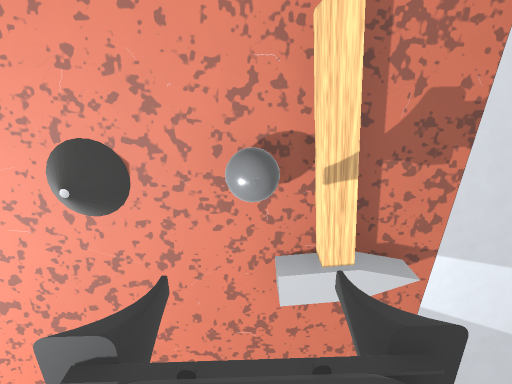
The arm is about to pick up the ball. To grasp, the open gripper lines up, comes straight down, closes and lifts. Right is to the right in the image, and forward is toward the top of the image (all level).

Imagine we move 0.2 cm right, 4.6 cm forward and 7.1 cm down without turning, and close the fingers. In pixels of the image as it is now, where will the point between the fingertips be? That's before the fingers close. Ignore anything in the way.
[253, 145]

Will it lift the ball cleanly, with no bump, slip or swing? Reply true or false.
false

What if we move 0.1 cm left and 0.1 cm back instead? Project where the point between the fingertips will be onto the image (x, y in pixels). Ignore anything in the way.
[251, 284]

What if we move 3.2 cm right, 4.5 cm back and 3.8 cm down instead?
[304, 302]
